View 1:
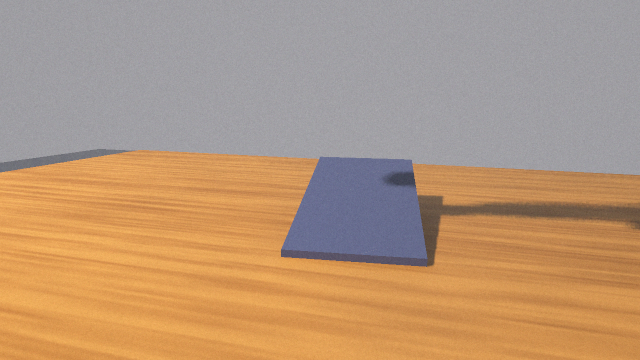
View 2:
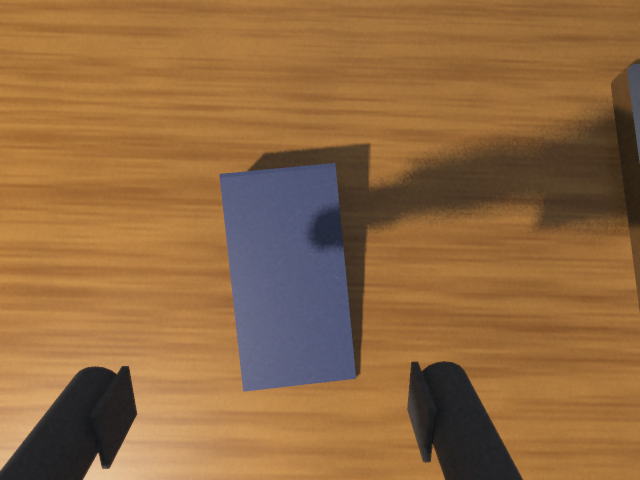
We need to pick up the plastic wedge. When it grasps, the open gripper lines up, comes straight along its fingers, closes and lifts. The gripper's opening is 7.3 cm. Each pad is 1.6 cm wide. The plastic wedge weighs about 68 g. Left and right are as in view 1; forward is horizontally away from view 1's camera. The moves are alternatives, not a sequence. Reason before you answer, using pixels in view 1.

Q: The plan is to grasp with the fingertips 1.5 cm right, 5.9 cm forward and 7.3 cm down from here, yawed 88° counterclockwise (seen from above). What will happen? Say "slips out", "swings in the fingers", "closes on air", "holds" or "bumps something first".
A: Open fingertips: (354, 176) and (377, 155)
Their height above the table: 2.5 cm
Way in: clear.
The fingers overlap it by 0.4 cm from their tips.
They meet a corner or a slope.
That's too steep for friction to hold.
Answer: slips out

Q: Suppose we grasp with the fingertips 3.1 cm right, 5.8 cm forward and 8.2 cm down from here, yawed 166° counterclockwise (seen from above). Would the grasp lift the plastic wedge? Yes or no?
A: Open fingertips: (334, 175) and (468, 189)
Their height above the table: 1.6 cm
Way in: a finger hits the plastic wedge at (343, 158).
Answer: No

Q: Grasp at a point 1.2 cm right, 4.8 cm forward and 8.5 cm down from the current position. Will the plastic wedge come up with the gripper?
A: Open fingertips: (294, 186) and (437, 195)
Their height above the table: 1.3 cm
Way in: clear.
The fingers overlap it by 0.7 cm from their tips.
Width at the pads: 5.4 cm
Once gripped, the pads press on it about 5° from head-on.
Weight: about 68 g
Center of mass: (361, 199)
The pads can hold that.
Answer: Yes.

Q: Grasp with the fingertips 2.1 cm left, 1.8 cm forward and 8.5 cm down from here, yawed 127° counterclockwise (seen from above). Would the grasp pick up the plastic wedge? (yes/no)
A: Open fingertips: (271, 188) and (330, 228)
Their height above the table: 1.3 cm
Way in: clear.
The fingers overlap it by 0.4 cm from their tips.
They meet a corner or a slope.
That's too steep for friction to hold.
Answer: no
